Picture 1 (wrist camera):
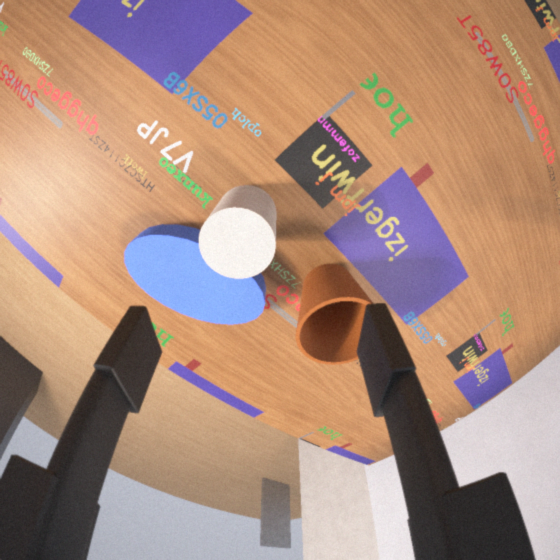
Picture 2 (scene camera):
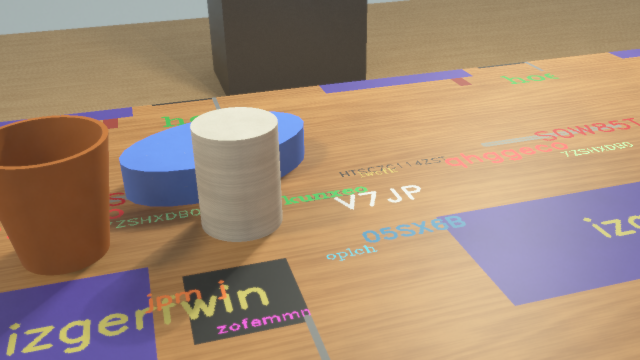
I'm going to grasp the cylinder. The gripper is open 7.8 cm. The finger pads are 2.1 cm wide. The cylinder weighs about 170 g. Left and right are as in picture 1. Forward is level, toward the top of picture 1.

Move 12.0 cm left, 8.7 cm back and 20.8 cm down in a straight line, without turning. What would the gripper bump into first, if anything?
The cylinder
